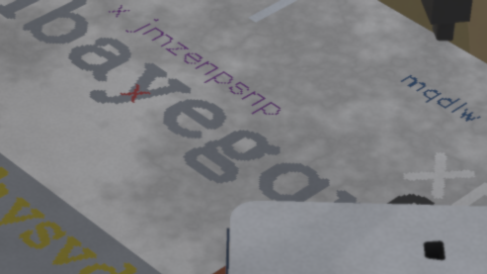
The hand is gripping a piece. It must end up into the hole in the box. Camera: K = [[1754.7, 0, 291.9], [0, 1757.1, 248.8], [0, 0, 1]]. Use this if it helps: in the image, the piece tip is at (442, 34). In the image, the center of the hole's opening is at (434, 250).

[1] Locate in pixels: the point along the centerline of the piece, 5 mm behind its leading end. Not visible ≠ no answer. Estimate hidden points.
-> (444, 11)

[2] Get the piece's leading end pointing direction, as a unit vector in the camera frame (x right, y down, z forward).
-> [-0.04, 0.73, 0.69]

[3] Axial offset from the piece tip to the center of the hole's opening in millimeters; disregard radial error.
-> 23.5 mm

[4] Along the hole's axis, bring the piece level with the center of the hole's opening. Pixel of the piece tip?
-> (429, 135)

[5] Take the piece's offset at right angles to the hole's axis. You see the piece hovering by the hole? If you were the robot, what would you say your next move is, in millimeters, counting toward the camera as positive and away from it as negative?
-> +32.4 mm

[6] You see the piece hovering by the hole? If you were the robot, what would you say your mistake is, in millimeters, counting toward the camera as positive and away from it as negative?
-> -32.4 mm

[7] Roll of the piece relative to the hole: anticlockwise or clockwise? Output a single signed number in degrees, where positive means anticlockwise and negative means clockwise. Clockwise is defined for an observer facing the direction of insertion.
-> 9.9

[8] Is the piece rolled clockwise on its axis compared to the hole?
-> no

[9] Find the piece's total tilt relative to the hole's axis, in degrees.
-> 1.4
